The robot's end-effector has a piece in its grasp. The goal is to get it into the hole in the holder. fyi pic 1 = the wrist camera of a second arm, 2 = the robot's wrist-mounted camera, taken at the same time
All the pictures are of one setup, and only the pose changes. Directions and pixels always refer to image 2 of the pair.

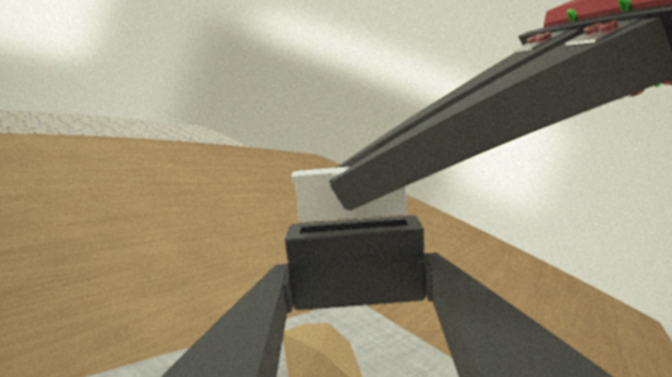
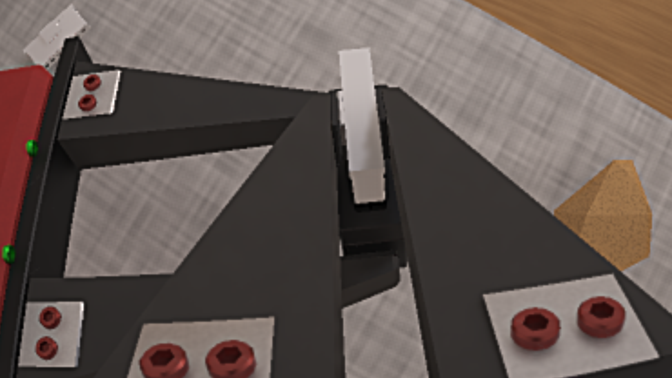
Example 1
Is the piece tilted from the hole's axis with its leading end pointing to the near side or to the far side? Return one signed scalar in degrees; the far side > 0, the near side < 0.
0
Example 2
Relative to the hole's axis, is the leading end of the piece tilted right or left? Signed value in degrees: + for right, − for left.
0

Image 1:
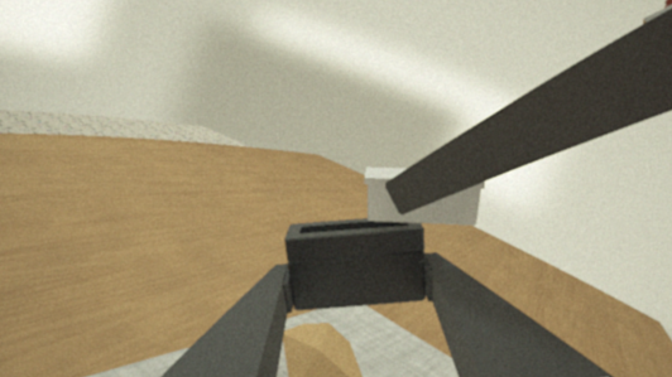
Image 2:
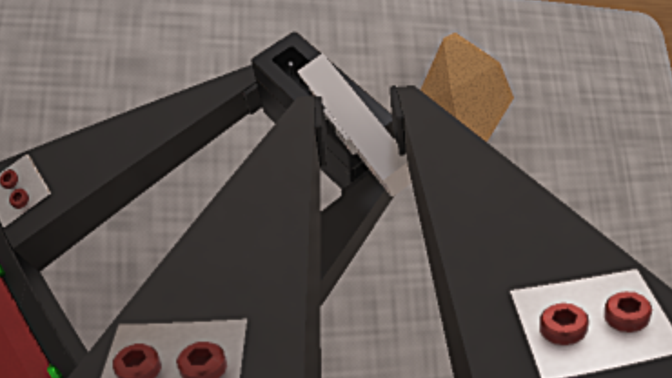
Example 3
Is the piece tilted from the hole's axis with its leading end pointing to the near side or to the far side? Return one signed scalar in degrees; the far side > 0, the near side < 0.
10
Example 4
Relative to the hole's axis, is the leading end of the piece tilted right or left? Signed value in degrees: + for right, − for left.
10

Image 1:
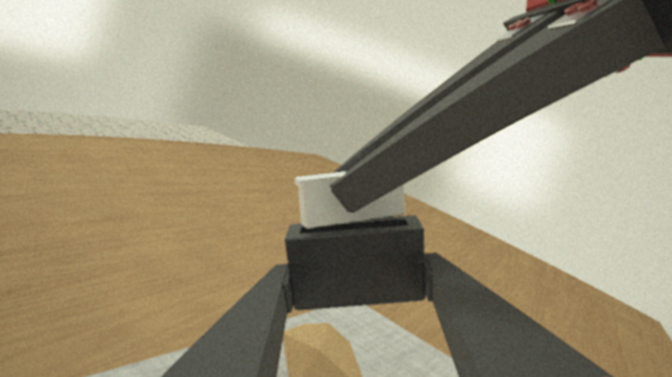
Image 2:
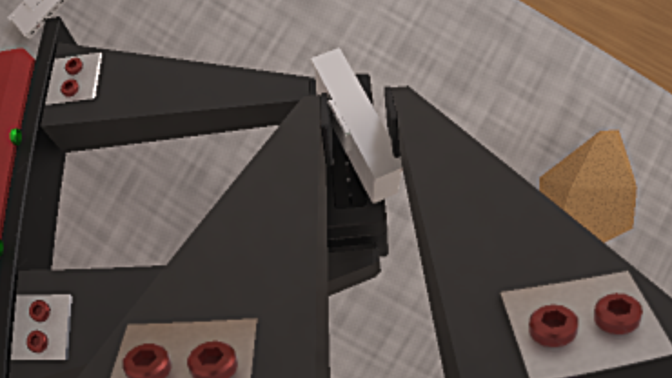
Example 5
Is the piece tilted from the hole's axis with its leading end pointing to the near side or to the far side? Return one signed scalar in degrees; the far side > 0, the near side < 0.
1
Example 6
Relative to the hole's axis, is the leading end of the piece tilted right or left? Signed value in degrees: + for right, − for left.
-4

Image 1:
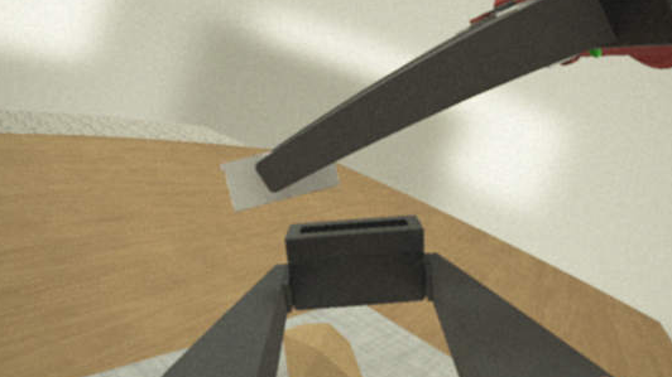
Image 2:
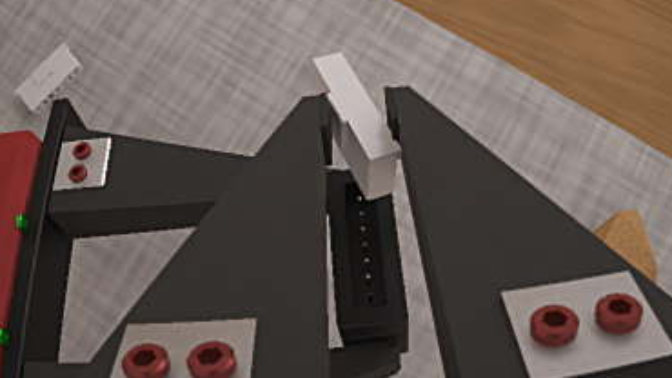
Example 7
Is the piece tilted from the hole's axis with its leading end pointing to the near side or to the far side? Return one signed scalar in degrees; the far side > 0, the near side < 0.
-7
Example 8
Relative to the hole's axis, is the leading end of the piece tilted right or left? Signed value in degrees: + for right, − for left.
-6

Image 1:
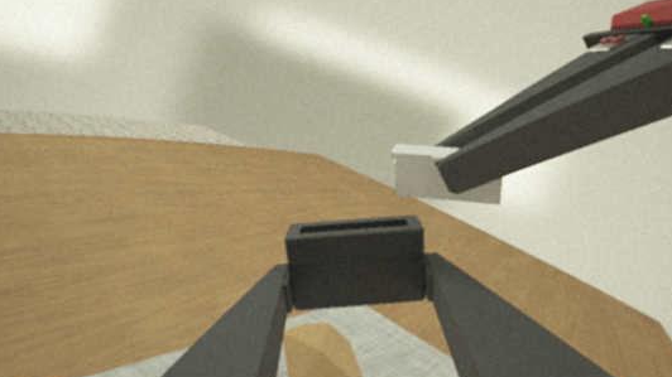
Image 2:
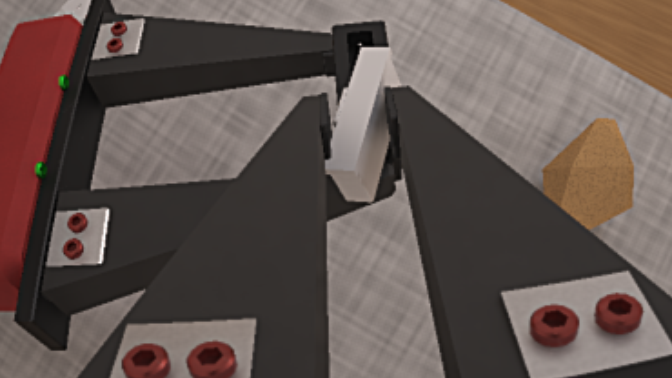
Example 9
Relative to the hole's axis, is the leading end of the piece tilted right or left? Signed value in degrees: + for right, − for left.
13

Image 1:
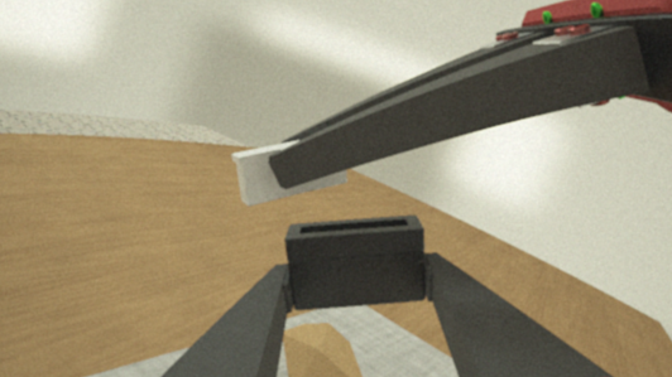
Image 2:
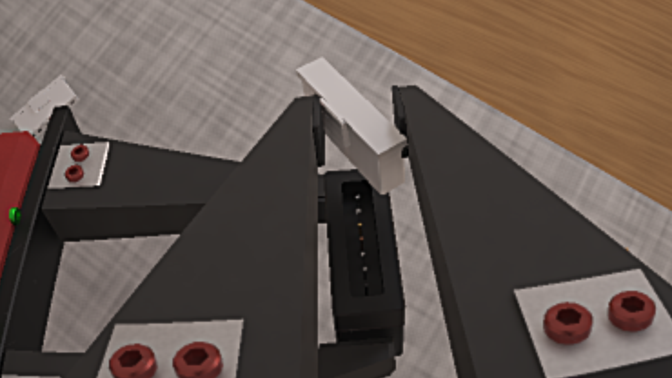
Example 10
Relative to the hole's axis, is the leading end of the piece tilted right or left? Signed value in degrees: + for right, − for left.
4
